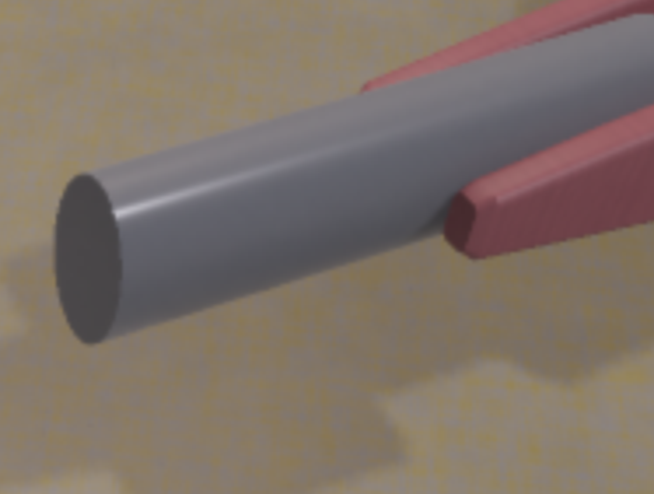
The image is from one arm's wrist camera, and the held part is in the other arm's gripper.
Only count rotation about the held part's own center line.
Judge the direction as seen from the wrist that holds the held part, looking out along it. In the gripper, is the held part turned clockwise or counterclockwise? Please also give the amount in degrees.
15 deg counterclockwise
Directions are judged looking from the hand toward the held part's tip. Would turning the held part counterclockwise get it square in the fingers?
no
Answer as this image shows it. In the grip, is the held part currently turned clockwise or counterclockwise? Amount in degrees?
15 deg clockwise
